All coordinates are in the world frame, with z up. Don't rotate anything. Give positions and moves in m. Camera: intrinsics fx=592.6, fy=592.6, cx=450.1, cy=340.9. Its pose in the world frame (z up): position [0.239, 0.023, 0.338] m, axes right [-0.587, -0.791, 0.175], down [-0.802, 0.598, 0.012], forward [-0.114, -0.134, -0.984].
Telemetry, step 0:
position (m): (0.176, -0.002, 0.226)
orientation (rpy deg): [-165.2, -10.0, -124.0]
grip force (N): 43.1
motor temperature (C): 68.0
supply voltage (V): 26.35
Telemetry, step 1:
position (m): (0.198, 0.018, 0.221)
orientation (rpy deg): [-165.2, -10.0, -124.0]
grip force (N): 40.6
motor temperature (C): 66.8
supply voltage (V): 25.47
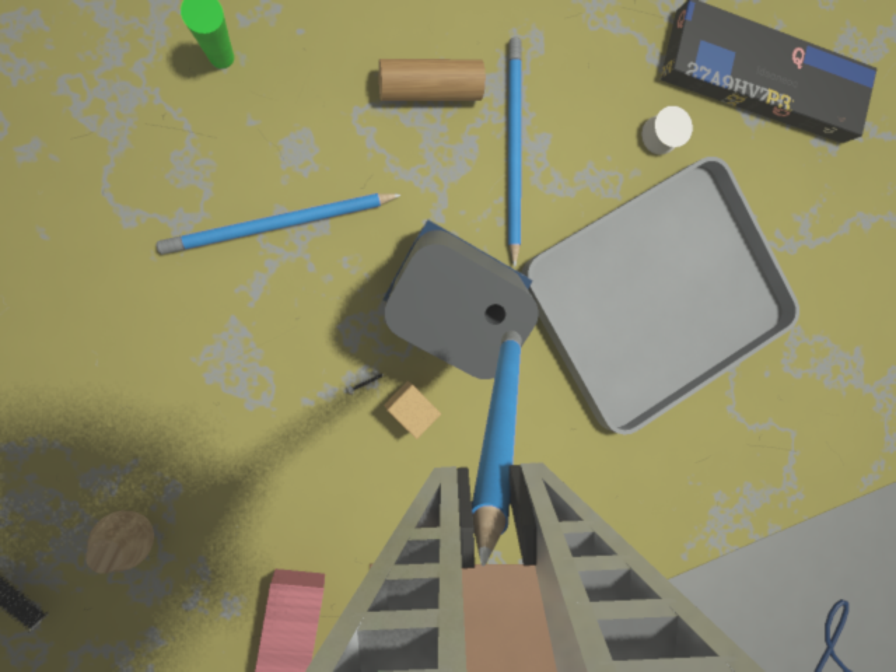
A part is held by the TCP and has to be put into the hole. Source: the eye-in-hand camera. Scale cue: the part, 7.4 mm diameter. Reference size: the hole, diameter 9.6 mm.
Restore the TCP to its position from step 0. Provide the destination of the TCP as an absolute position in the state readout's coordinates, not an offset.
(0.176, -0.002, 0.226)
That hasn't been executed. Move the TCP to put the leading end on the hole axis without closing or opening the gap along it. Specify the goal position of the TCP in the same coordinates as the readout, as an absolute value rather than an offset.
(0.198, 0.021, 0.220)
